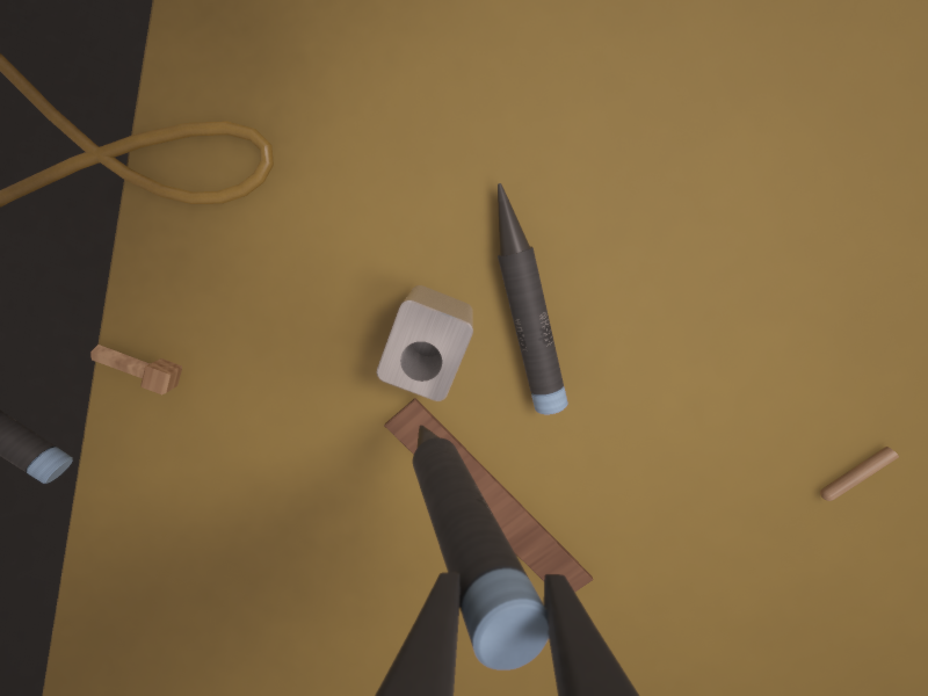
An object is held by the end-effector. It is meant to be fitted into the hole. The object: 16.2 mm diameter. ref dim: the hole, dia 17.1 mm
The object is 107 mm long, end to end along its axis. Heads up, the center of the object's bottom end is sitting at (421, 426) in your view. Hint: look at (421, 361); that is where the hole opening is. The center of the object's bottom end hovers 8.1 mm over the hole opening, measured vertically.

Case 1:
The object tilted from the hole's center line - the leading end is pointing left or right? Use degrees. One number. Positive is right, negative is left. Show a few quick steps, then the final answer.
Leading end at (421, 426)
50 mm back along its center line: (448, 489)
If it were straight, that would be at (404, 498)
The difference has a component of 40.1 px right
At about 3.27 px/mm, that's 40.1 / 3.27 = 12.3 mm
Its rear end leans asin(12.3 / 50) = 14° that way, so its leading end points left
Answer: -14

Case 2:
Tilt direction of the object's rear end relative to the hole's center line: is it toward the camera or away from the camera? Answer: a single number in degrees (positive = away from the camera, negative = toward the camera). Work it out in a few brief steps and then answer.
Leading end at (421, 426)
50 mm back along its center line: (448, 489)
If it were straight, that would be at (404, 498)
The difference has a component of 16.5 px toward the camera
At about 2.87 px/mm, that's 16.5 / 2.87 = 5.7 mm
Its rear end leans asin(5.7 / 50) = 7° that way, so its leading end points away from the camera
Answer: -7

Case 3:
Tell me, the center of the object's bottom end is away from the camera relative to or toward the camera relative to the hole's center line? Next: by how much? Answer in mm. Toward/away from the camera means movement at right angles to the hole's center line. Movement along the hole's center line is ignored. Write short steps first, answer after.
Leading end at (421, 426), hole at (421, 361)
Gap along the axis ≈ 8.1 mm
Pushed straight in, it lands at (423, 418)
Its miss has a component of 54.3 px away from the camera
Scale that way ≈ 2.25 px/mm
Offset = 54.3 / 2.25 = 24.1 mm
Answer: Away, 24.1 mm

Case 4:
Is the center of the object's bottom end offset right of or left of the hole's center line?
Right

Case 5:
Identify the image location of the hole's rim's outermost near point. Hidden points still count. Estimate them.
(426, 342)

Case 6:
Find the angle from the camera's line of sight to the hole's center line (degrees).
19°

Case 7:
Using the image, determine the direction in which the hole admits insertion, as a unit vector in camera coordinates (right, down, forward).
[0.01, -0.28, 0.96]

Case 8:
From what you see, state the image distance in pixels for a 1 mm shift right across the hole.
2.5

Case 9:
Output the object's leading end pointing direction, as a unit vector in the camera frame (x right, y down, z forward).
[-0.25, -0.23, 0.94]
